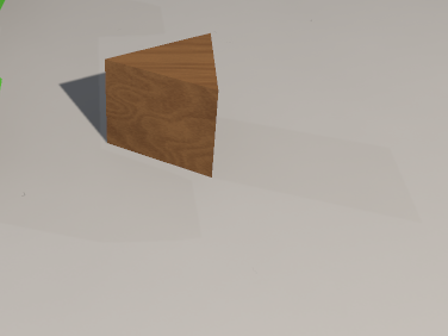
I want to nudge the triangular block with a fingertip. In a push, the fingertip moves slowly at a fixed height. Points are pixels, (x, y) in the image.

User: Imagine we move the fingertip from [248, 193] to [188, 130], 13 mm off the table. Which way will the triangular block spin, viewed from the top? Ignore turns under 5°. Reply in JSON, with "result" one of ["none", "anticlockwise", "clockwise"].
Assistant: {"result": "anticlockwise"}
